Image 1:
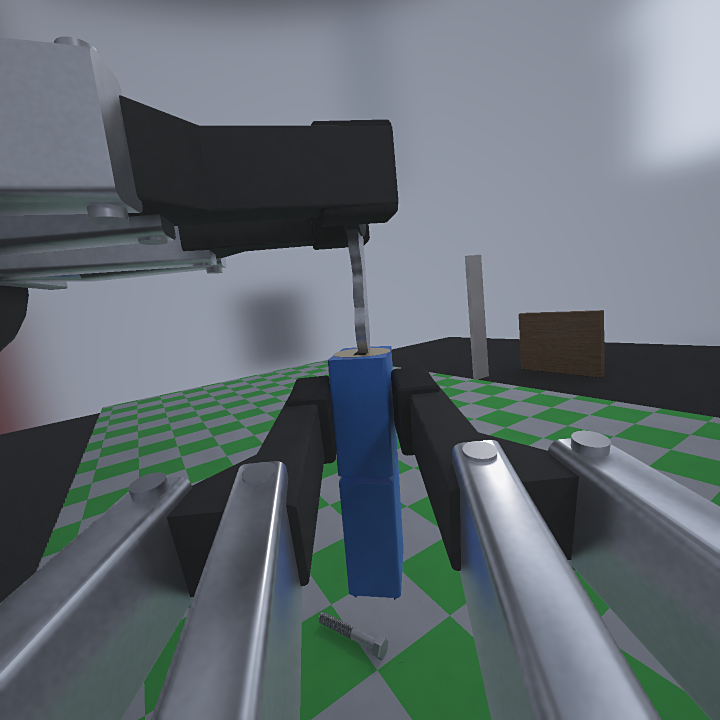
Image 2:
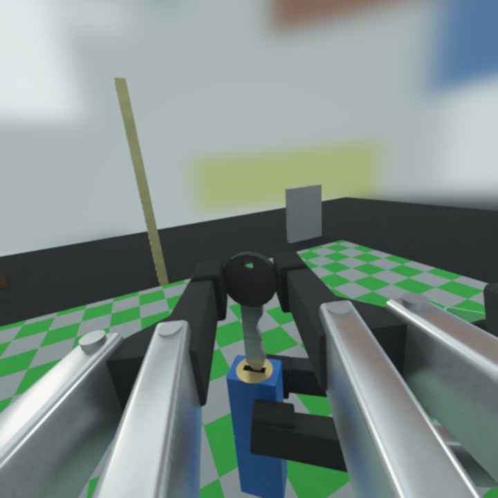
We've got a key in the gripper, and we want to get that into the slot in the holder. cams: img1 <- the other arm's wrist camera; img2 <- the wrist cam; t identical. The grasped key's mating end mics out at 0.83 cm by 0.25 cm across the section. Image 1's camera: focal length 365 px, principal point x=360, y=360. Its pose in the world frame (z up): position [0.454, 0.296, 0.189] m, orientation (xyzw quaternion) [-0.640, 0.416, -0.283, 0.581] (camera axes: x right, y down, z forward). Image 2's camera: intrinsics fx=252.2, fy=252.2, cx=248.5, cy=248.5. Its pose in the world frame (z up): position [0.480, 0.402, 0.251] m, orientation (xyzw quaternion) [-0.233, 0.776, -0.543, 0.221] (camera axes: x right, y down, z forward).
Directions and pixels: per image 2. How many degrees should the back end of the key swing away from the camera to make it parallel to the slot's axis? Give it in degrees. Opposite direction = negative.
0.0

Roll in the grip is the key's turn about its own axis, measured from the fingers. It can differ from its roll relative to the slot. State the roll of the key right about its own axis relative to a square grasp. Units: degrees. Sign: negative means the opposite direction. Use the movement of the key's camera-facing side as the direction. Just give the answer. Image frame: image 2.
-18.2

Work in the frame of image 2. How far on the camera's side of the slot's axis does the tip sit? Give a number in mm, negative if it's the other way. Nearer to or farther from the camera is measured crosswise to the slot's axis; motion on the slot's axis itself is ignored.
-0.3

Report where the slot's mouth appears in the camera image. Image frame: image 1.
x=362, y=352

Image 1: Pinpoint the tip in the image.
x=364, y=352

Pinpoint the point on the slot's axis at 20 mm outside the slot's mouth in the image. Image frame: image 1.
x=355, y=270

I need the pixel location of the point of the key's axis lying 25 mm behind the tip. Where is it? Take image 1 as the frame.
x=356, y=247

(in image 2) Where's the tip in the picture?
x=257, y=367

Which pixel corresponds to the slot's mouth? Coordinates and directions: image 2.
x=254, y=369

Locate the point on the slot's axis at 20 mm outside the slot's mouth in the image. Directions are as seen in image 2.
x=250, y=324

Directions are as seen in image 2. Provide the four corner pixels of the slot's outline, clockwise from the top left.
x=244, y=364, x=266, y=367, x=264, y=373, x=242, y=370

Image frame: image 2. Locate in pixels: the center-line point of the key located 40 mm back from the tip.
x=249, y=272

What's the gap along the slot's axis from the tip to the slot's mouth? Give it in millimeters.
0.2 mm

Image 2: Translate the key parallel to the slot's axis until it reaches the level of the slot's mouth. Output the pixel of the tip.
x=257, y=368

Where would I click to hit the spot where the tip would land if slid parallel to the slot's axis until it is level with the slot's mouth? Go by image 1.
x=364, y=352

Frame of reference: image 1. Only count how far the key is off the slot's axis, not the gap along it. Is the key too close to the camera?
Yes.

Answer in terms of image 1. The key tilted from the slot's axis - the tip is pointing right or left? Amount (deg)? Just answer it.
0.0°
